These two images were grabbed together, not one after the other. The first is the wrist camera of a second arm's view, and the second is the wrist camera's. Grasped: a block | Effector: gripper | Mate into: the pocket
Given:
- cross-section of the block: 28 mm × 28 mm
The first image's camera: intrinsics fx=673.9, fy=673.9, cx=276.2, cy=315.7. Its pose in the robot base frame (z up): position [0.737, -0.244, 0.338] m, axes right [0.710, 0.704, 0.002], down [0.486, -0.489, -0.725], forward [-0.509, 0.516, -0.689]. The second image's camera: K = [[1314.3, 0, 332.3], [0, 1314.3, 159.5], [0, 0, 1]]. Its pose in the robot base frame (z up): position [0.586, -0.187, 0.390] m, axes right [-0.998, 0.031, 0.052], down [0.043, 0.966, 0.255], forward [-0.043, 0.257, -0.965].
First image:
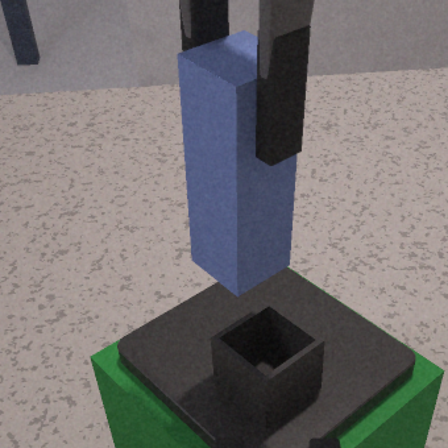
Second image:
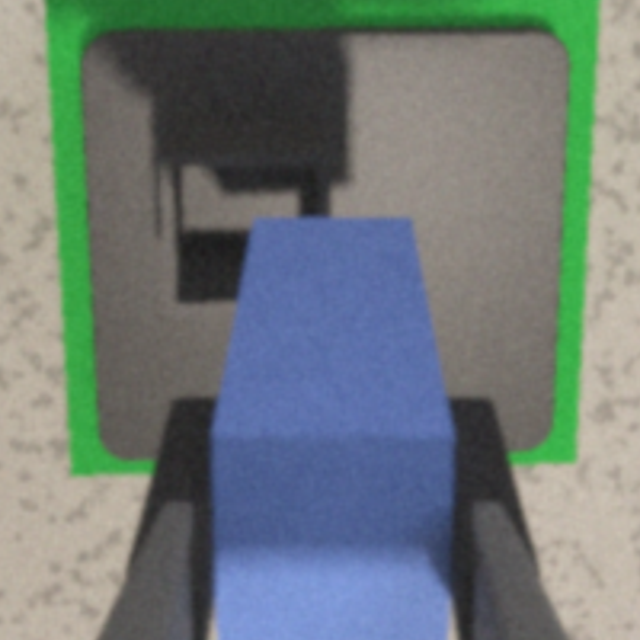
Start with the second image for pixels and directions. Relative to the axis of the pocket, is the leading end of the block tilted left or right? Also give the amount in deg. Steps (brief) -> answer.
Leading end at [332, 290]
50 mm back along its center line: [332, 411]
If it were straight, that would be at [350, 412]
The difference has a component of 18.0 px left
At about 6.91 px/mm, that's 18.0 / 6.91 = 2.6 mm
Its back end leans asin(2.6 / 50) = 3° that way, so its leading end points right
=> Right, 3 degrees
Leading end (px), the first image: [240, 262]
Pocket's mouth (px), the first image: [267, 339]
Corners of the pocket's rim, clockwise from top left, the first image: [218, 338], [269, 306], [316, 340], [265, 375]
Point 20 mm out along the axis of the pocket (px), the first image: [267, 304]
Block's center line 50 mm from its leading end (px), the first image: [240, 155]
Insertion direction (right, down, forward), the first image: [0.00, 0.72, 0.69]
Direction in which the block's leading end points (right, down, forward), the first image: [-0.04, 0.70, 0.72]
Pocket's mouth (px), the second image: [246, 235]
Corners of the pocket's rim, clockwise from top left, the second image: [172, 167], [317, 165], [317, 301], [176, 303]
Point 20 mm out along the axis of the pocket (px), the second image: [245, 268]
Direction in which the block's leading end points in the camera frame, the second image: [0.00, -0.25, 0.97]
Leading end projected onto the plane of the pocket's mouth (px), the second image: [324, 236]
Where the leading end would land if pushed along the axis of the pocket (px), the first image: [243, 319]
